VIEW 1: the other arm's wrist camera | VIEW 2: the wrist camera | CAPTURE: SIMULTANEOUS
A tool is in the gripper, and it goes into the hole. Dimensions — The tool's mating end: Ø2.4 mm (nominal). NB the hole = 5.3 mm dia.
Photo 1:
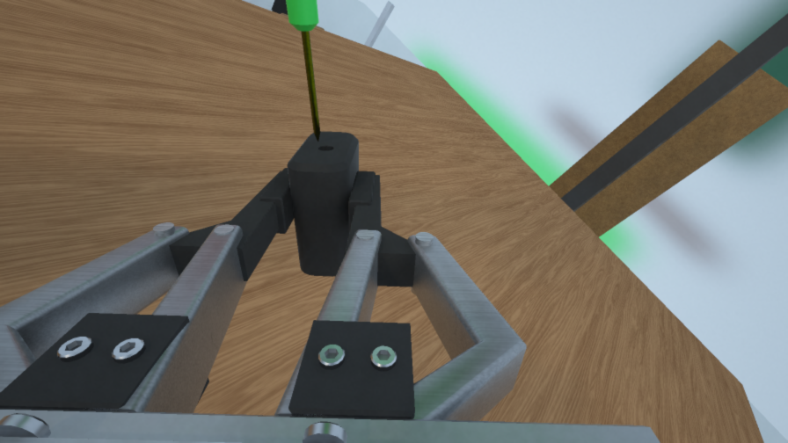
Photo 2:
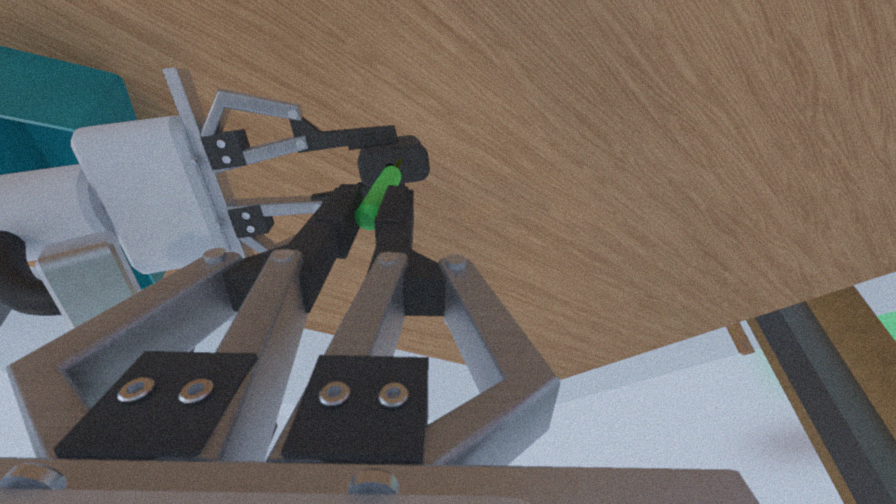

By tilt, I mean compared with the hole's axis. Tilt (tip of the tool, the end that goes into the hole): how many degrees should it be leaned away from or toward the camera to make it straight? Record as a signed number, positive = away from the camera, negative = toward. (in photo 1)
-9°
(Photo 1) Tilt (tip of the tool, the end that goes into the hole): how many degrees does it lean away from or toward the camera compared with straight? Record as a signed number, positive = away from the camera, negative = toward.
9°
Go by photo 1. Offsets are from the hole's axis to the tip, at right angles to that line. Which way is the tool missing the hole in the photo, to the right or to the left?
It's missing it to the left.
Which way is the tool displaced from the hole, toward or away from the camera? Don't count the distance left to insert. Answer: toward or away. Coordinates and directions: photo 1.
away
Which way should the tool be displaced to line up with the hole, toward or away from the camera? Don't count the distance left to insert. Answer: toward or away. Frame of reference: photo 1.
toward
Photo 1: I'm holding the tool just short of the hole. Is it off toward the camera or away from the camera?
It's off away from the camera.
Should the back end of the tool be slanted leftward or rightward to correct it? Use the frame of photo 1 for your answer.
It should be slanted rightward.
